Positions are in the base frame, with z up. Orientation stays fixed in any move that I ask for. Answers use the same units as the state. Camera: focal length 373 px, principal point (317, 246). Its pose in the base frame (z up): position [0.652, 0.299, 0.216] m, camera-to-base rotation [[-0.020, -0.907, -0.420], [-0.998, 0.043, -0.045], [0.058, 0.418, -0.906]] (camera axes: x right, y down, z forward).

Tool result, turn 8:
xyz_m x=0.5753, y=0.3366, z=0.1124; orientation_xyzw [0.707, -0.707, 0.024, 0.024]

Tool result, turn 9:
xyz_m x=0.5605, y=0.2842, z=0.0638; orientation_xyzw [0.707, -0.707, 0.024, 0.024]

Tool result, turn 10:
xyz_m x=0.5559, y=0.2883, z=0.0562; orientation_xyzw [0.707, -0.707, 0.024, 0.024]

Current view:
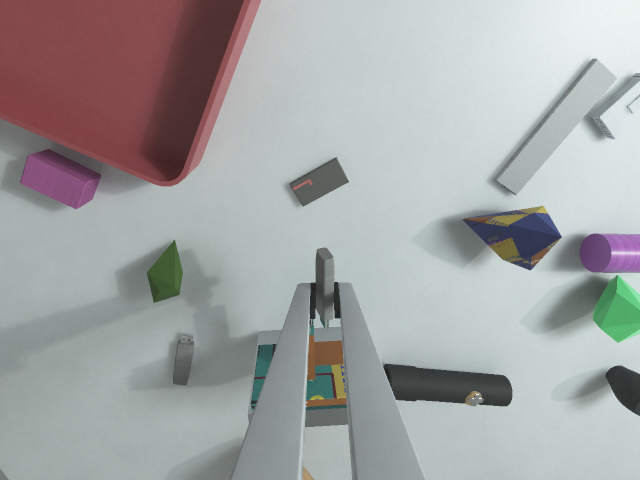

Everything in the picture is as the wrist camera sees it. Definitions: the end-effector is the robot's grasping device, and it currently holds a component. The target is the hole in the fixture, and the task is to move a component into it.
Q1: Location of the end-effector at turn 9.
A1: x=0.5605, y=0.2842, z=0.0638
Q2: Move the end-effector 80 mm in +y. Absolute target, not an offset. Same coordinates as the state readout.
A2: x=0.5559, y=0.3683, z=0.0562
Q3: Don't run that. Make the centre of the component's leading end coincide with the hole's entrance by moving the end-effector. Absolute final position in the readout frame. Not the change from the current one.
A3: x=0.5526, y=0.2968, z=0.0481
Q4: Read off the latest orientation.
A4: [0.707, -0.707, 0.024, 0.024]
